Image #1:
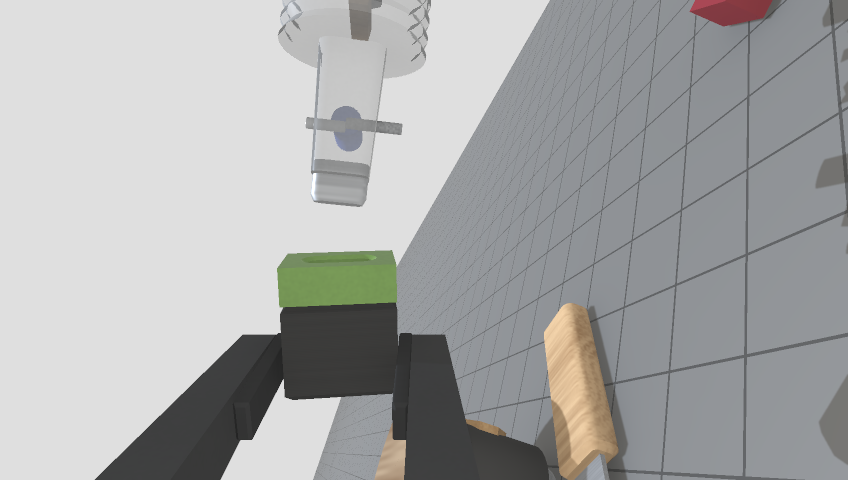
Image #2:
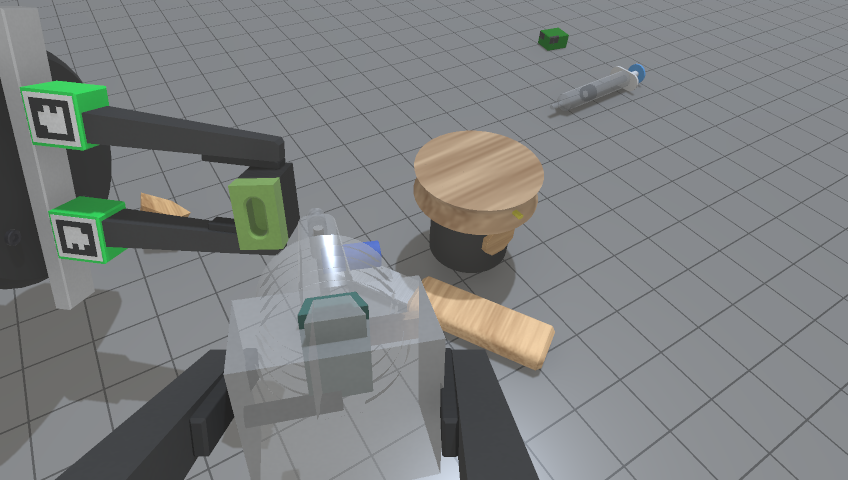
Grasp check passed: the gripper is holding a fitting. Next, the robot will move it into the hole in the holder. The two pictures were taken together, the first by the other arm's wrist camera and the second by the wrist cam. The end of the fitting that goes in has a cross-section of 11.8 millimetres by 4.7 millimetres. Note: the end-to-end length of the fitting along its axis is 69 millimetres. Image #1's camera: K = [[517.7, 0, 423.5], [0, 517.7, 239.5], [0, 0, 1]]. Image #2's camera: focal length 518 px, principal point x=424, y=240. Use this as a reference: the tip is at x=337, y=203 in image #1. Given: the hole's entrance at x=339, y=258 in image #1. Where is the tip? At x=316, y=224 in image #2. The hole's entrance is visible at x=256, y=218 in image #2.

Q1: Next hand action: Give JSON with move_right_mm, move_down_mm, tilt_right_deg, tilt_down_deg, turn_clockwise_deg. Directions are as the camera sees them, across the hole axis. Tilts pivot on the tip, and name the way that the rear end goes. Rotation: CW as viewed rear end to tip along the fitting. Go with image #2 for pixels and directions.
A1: {"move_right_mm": -18.9, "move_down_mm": 1.3, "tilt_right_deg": -14, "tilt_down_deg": -7, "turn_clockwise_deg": -1}
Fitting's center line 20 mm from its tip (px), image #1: x=347, y=112
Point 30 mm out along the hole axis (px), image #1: x=332, y=85
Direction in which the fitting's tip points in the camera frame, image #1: [-0.09, 0.99, -0.09]
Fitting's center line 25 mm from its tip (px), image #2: x=324, y=276
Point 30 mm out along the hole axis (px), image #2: x=217, y=265
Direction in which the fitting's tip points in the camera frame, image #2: [-0.24, -0.50, 0.83]
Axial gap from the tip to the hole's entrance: 8.0 mm
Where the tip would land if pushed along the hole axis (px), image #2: x=322, y=214
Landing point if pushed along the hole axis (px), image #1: x=339, y=240

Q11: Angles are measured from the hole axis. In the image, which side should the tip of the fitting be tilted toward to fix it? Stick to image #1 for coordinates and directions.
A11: Right

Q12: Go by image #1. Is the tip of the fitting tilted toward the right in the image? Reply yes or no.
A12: no
